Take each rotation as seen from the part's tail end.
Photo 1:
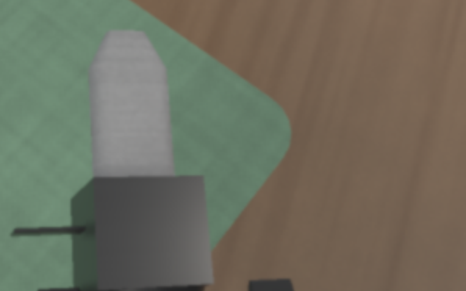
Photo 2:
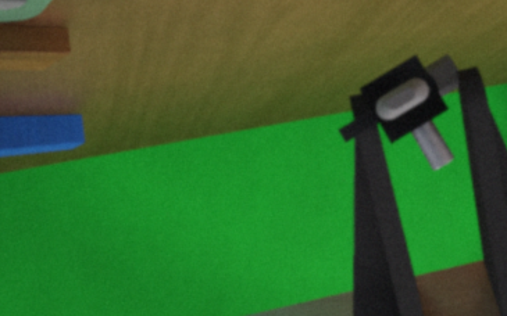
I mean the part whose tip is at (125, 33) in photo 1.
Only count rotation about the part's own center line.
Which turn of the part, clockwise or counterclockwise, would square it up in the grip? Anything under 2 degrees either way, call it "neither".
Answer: Counterclockwise
